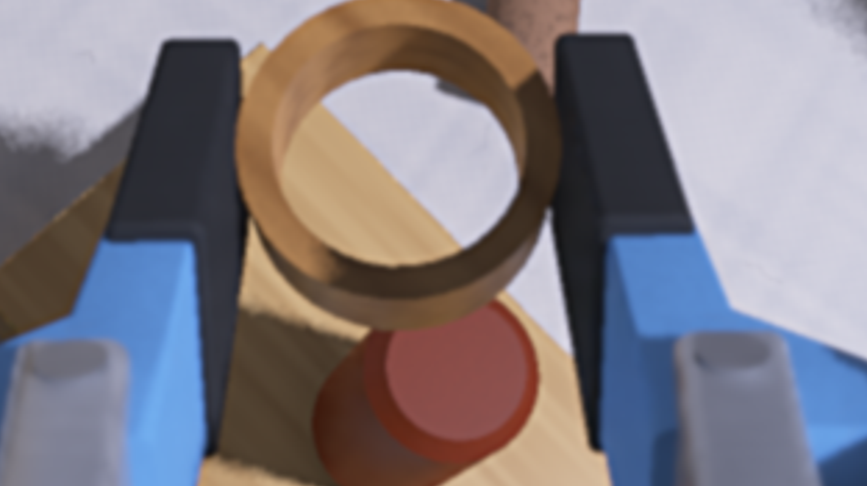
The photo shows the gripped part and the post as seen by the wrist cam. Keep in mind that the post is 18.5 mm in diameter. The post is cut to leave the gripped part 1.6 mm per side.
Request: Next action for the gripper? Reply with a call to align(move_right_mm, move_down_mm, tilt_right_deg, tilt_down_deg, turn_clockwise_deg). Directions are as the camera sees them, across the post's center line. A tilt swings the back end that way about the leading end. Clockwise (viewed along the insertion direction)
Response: align(10.0, 12.8, 12, 0, 0)
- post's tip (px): (457, 367)
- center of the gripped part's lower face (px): (399, 182)
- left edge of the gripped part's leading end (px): (248, 183)
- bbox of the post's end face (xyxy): [387, 298, 525, 439]
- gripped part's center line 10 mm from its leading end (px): (398, 149)
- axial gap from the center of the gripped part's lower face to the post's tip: 20 mm
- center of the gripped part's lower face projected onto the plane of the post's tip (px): (359, 239)
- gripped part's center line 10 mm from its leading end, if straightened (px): (422, 149)
